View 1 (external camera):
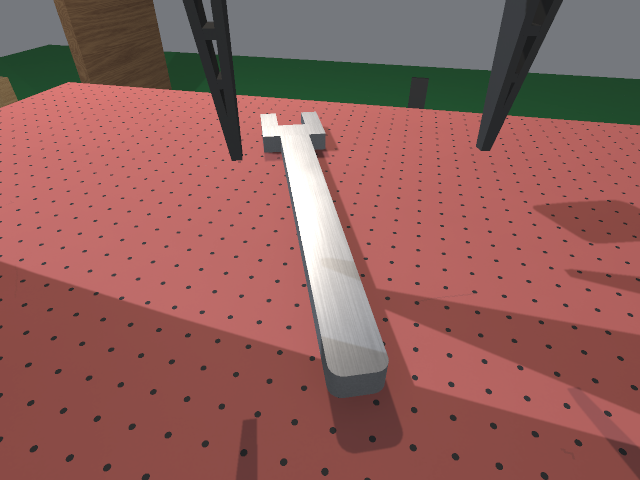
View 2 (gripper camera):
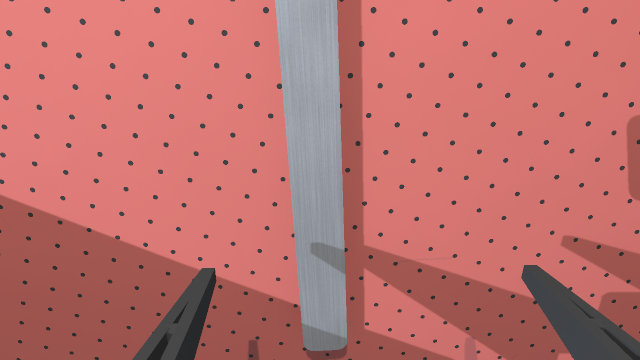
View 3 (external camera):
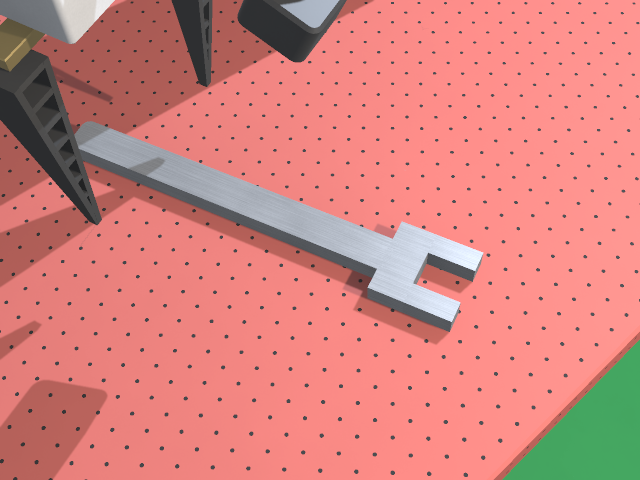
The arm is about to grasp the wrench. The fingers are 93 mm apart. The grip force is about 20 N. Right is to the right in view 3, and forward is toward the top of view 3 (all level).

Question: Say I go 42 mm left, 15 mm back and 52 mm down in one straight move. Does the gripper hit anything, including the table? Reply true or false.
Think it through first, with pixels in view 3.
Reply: Path of the gripper's tip: (153, 148) to (93, 230)
Height above the table: 52 mm to -1 mm
After 54 mm, a finger hits the wrench at (151, 149).
Answer: true
